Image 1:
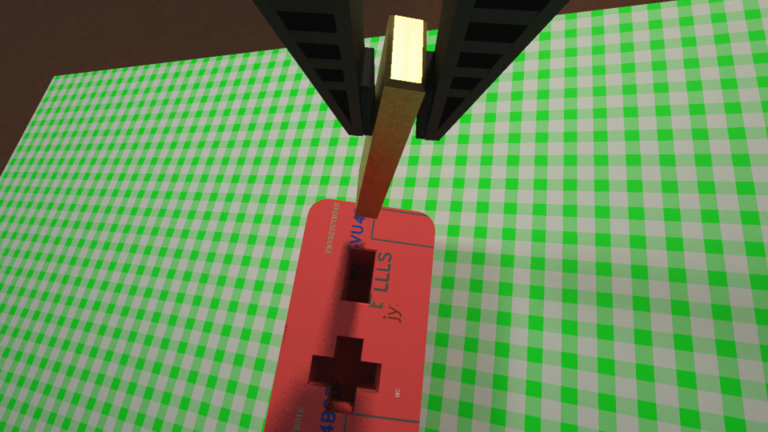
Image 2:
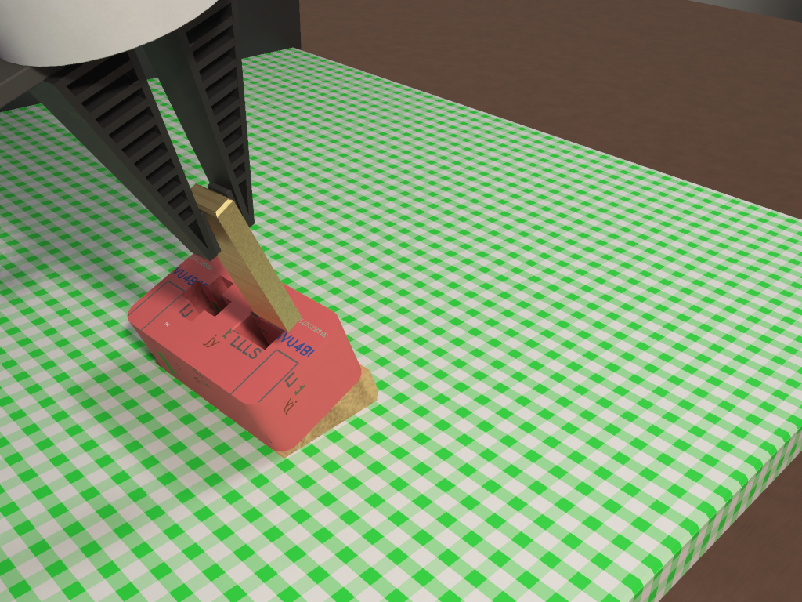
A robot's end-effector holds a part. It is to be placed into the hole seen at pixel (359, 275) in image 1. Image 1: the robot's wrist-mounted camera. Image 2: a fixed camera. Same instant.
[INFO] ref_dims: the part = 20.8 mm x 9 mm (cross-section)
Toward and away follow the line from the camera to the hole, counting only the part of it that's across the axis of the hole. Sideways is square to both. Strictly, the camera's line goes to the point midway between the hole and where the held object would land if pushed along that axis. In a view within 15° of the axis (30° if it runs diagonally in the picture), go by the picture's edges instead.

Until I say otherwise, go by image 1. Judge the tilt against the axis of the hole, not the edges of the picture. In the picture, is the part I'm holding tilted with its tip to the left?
Yes
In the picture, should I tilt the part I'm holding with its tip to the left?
No
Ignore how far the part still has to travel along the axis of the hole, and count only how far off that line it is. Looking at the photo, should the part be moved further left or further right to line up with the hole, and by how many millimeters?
Further left, 2.4 mm
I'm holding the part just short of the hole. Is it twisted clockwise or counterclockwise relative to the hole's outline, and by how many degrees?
Counterclockwise, 3 degrees.
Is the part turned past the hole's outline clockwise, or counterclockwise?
counterclockwise
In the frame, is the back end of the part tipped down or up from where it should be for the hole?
up
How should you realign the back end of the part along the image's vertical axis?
Tilt it down
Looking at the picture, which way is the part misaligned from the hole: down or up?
Up
